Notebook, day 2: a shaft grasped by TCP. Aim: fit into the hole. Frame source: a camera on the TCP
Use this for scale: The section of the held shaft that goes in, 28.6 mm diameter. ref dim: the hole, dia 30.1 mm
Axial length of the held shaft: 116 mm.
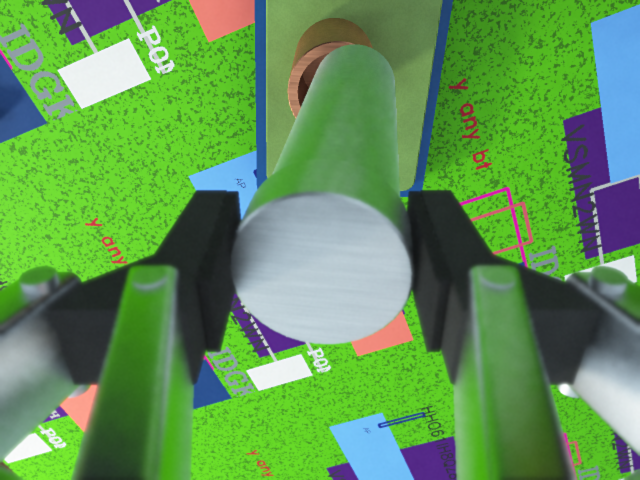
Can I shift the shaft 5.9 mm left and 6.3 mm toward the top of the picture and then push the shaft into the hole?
Not yet. That move goes the wrong way. Tilt the shaft's rear end 6 deg right, pivoting on its tip. Move the shaft 5.9 mm left and 6.3 mm toward the bottom of the picture. Then guide it straight in.
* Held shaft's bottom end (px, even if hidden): [354, 85]
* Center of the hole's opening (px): [336, 93]
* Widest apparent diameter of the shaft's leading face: 69 px
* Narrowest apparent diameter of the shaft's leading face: 69 px
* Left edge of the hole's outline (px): [297, 93]
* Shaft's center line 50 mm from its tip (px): [345, 136]
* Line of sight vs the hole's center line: 15 deg
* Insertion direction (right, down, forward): [0.00, -0.51, 0.86]
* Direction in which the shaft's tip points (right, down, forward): [0.10, -0.54, 0.84]
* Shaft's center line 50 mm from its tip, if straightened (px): [363, 130]
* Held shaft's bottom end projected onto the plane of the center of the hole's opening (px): [352, 76]
